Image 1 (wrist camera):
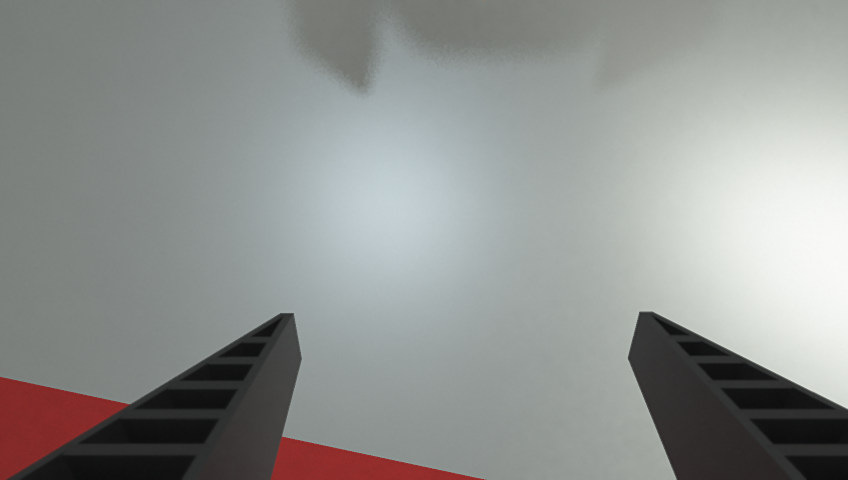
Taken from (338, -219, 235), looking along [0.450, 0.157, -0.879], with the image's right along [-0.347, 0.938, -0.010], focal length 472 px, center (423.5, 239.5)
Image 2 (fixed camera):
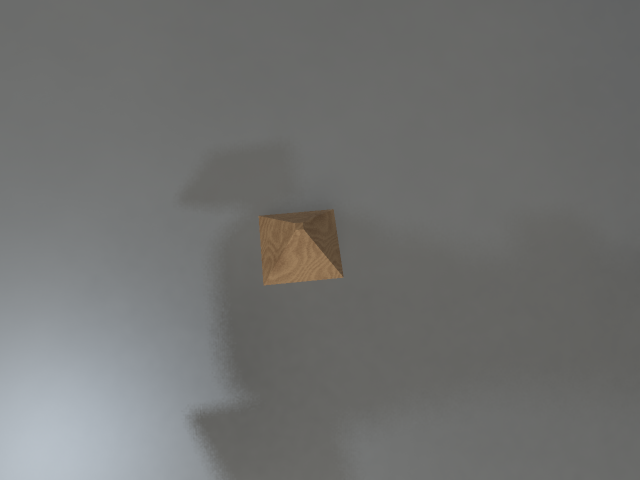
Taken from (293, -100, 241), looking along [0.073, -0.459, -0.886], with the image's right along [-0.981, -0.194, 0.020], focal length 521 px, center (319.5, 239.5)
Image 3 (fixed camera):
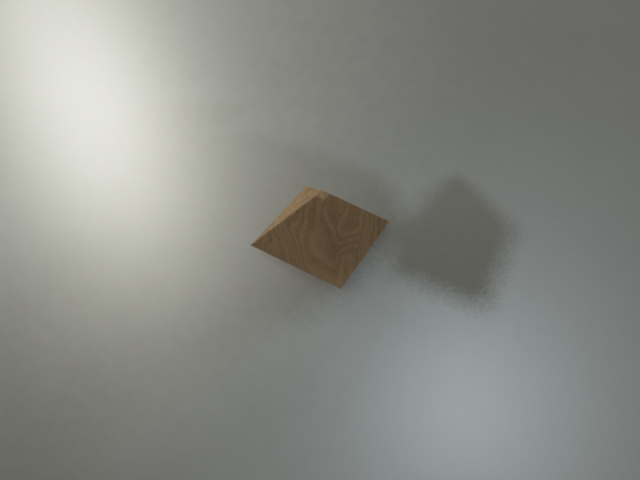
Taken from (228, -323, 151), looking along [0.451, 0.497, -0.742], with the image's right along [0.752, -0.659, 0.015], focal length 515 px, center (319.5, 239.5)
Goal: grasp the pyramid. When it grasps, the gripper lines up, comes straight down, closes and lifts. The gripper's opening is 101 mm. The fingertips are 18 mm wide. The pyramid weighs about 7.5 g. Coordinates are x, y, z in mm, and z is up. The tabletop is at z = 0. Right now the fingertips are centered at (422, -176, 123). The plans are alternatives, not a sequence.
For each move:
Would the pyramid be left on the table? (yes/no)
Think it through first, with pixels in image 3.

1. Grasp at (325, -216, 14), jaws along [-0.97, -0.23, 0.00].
Open fingertips: (233, 285) and (388, 136)
Their height above the table: 14 mm
Way in: clear.
The fingers overlap it by 7 mm from their tips.
They meet a corner or a slope.
That's too steep for friction to hold.
Answer: yes

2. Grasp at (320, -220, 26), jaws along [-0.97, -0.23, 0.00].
Open fingertips: (223, 279) and (390, 122)
Their height above the table: 26 mm
Way in: clear.
Between the pads: nothing. They close 5 mm short of it.
Answer: yes
